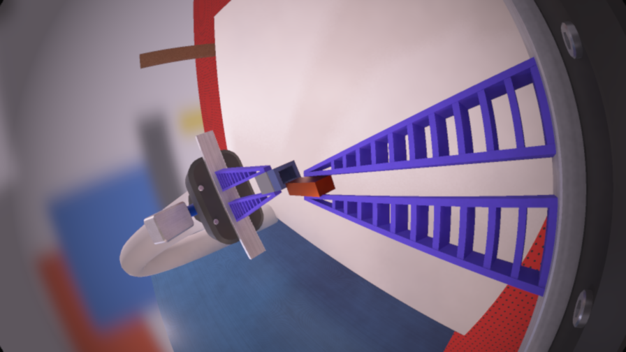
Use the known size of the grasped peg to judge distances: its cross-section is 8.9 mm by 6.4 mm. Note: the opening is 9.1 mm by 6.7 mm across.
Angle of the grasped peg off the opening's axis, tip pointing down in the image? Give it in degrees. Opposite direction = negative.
-5.8
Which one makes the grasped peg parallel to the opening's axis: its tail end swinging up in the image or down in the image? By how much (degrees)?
Up, 5.8 deg
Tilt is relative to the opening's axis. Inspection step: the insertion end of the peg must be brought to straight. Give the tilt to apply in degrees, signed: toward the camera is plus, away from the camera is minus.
5.2°
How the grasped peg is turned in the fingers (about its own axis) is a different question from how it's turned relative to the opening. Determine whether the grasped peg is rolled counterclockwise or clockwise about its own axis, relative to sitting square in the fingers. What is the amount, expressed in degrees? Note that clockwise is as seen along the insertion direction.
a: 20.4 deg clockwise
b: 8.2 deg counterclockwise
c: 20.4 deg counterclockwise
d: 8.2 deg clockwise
c
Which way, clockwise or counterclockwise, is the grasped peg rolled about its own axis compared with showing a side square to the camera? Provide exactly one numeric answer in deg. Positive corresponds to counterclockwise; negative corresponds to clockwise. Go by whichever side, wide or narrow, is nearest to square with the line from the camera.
20.7
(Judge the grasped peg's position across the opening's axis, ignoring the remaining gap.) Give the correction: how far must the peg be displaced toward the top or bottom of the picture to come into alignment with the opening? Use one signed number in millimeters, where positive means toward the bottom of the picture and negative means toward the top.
-6.7 mm
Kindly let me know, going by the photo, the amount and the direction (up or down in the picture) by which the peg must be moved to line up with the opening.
Up, 6.7 mm
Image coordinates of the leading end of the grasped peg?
[294, 186]
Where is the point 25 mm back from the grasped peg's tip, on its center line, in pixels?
[322, 185]
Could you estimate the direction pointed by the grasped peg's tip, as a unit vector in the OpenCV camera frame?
[-0.54, 0.05, 0.84]
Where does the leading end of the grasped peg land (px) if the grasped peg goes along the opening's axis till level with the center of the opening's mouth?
[293, 186]
